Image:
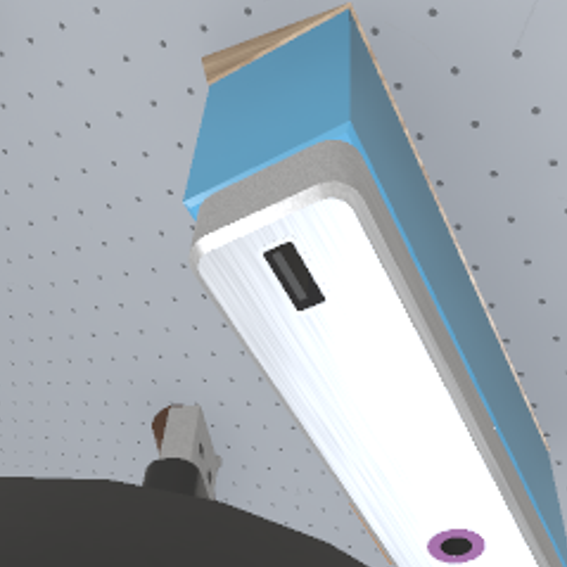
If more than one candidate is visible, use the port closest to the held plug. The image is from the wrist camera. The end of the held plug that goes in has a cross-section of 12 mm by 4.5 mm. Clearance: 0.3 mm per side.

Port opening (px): [294, 277]
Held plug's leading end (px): [194, 436]
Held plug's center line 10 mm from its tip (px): [185, 487]
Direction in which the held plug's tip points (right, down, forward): [0.14, -0.71, 0.69]
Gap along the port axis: 28.3 mm
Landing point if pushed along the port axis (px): [214, 313]
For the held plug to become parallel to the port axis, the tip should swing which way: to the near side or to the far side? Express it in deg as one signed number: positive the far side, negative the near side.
-1
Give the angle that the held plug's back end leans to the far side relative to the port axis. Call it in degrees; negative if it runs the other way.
-1
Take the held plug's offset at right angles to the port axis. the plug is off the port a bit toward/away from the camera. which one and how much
away, 8.6 mm
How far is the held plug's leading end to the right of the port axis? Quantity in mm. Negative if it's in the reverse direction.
-12.1
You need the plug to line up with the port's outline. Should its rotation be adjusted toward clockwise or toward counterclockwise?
It should be adjusted toward counterclockwise.
